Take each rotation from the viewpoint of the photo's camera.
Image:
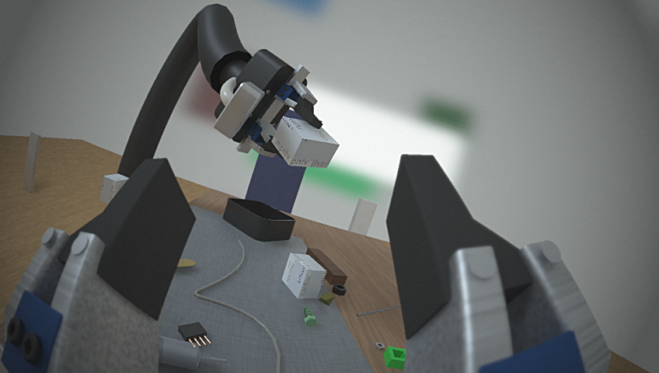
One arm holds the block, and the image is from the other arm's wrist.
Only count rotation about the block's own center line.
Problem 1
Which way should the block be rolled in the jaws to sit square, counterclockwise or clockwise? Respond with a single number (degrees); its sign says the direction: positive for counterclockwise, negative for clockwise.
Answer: -16
